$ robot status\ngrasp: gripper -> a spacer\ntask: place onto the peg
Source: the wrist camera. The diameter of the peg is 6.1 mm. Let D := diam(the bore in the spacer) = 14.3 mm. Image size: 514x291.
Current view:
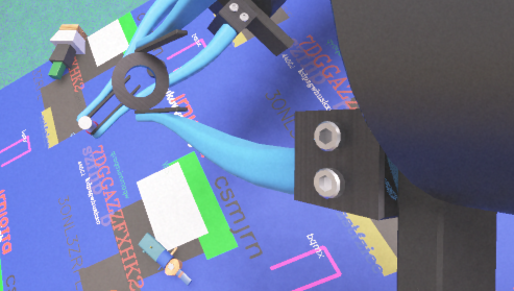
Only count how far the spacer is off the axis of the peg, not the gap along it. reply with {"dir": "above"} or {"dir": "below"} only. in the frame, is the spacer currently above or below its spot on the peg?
{"dir": "above"}
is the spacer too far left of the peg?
no
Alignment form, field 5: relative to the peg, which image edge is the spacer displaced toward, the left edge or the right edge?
Right edge
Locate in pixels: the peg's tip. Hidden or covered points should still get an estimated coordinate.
[85, 122]
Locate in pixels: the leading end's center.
[139, 82]
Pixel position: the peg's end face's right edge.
[91, 122]
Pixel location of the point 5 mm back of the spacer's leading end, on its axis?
[140, 81]
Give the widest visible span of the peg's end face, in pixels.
13 px
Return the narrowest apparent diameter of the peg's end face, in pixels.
13 px
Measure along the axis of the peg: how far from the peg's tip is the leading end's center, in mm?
Can't tell exactly when looking along the axis: roughly 0 to 13 mm. A look from the side would settle it.
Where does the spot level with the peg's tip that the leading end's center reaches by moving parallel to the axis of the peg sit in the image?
[139, 85]
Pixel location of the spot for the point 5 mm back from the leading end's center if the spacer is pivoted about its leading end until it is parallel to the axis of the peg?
[140, 80]
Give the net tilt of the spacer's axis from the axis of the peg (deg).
3.7°
